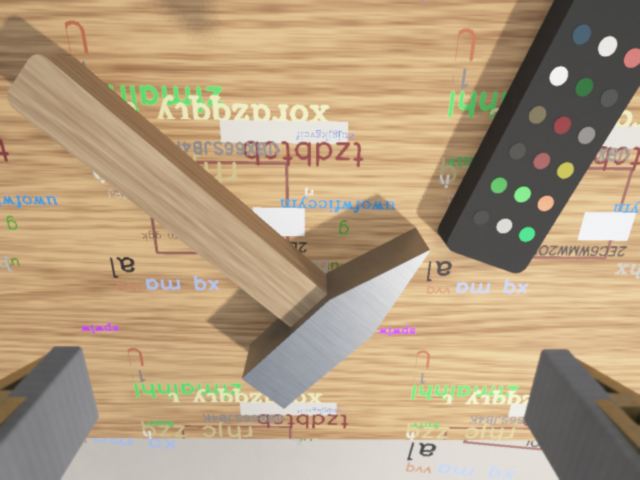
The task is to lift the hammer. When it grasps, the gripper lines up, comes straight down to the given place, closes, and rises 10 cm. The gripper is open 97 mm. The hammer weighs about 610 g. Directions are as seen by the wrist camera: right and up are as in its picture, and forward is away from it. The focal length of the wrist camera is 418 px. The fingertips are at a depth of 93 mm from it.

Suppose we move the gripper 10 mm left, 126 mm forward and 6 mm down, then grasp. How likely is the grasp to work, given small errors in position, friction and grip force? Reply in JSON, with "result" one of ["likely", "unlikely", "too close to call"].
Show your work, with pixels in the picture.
Open fingertips: (204, 312) and (390, 313)
Their height above the table: 9 mm
Way in: clear.
The fingers overlap it by 20 mm from their tips.
Width at the pads: 54 mm
Once gripped, the pads press on it about 30° from head-on.
Weight: about 610 g
Center of mass: (313, 315), 3 mm horizontally from the middle of where it's gripped
The pads can hold that.
Answer: {"result": "likely"}

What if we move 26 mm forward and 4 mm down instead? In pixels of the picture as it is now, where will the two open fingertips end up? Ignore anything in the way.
(142, 364) and (485, 366)

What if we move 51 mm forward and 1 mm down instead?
(173, 336) and (456, 337)

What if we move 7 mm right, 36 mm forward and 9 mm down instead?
(178, 371) and (493, 373)

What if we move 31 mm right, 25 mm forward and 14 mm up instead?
(253, 302) and (596, 305)

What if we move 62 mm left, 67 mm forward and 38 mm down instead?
(24, 424) and (280, 425)

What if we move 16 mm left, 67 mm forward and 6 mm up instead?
(146, 307) and (401, 309)

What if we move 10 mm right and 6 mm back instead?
(125, 393) and (594, 395)
